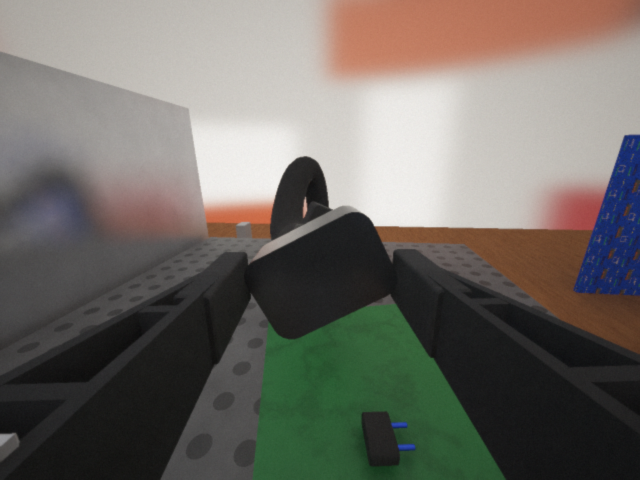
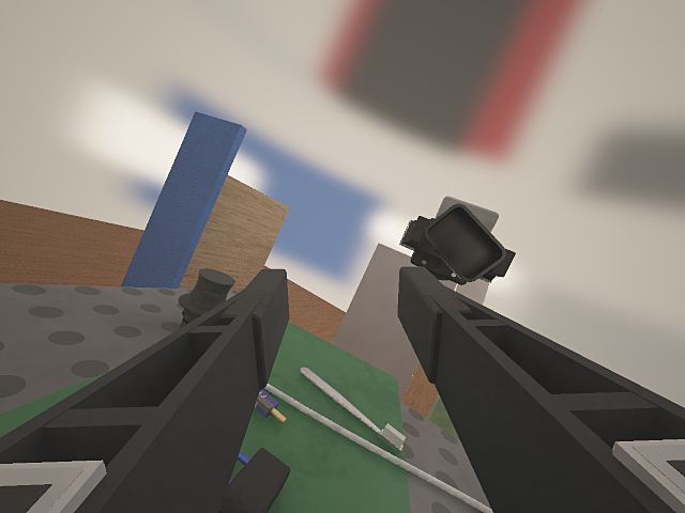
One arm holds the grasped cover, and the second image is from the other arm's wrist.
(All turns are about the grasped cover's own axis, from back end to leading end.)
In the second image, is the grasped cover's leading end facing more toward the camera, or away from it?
toward
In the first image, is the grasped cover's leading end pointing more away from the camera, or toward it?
away
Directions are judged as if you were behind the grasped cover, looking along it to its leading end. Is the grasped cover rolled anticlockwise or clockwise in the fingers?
anticlockwise
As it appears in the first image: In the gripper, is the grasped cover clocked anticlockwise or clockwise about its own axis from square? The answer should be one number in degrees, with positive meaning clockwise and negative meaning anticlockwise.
-27
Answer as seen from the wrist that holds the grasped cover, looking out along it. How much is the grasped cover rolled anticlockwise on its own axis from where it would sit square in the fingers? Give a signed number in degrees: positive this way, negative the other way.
+27
